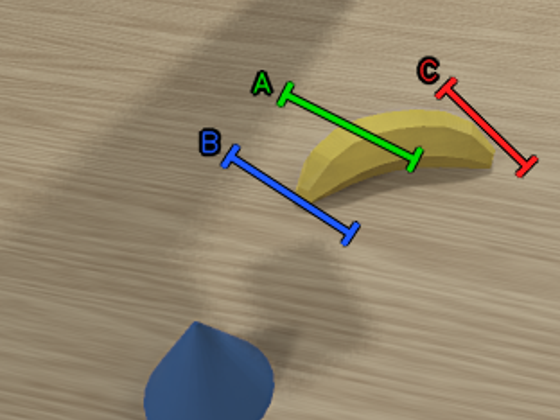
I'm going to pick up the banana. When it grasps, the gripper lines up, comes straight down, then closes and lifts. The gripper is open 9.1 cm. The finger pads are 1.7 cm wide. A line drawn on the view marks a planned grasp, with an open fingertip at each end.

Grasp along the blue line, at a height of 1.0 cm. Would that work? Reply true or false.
false
